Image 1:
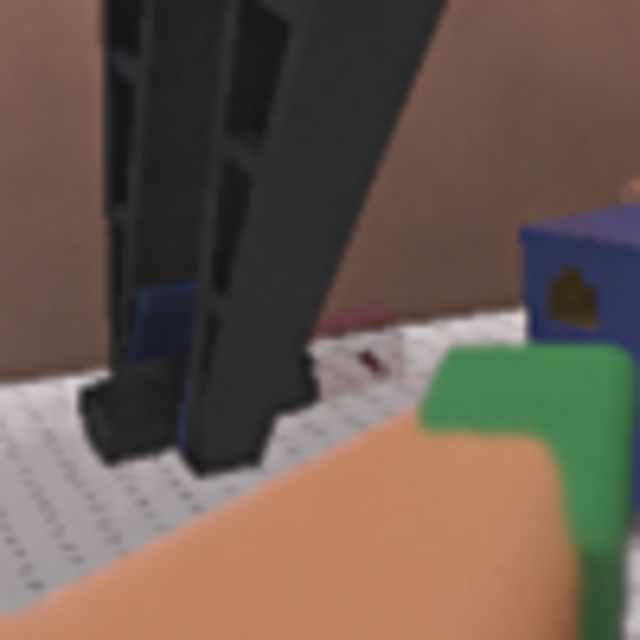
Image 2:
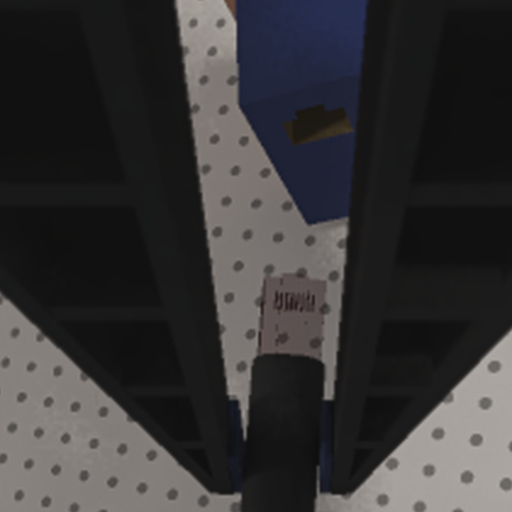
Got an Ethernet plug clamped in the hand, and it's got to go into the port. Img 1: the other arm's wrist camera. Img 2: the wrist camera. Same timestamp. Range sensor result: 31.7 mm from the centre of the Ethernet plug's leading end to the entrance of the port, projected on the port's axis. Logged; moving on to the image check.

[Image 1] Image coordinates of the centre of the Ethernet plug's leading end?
(388, 339)
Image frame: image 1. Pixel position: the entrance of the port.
(572, 303)
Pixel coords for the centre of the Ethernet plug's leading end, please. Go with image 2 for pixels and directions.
(295, 284)
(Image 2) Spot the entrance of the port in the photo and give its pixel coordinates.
(317, 127)
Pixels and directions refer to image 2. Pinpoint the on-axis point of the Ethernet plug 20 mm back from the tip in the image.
(287, 388)
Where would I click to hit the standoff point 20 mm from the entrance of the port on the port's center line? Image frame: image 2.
(322, 220)
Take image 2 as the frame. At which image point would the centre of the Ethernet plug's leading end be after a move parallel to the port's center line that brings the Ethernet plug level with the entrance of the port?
(288, 135)
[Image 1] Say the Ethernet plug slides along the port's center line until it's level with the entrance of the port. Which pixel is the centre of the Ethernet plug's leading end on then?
(547, 300)
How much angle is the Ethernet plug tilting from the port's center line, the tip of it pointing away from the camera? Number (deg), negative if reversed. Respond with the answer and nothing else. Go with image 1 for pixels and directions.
-10
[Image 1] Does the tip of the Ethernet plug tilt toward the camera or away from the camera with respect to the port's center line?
toward
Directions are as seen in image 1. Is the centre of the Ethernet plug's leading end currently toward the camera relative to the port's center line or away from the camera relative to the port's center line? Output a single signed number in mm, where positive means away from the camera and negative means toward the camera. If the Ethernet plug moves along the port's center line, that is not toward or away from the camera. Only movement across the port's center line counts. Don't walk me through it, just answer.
5.9
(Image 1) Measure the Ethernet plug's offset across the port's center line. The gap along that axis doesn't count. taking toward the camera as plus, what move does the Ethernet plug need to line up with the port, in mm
+5.9 mm
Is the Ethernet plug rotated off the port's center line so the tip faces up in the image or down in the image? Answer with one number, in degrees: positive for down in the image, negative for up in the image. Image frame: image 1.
-2
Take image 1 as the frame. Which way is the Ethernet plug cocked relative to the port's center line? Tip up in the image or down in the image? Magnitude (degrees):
2 degrees up
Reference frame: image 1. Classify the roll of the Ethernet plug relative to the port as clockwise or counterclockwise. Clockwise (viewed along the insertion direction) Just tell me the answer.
clockwise
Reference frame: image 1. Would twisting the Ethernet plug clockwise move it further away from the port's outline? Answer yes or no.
Yes
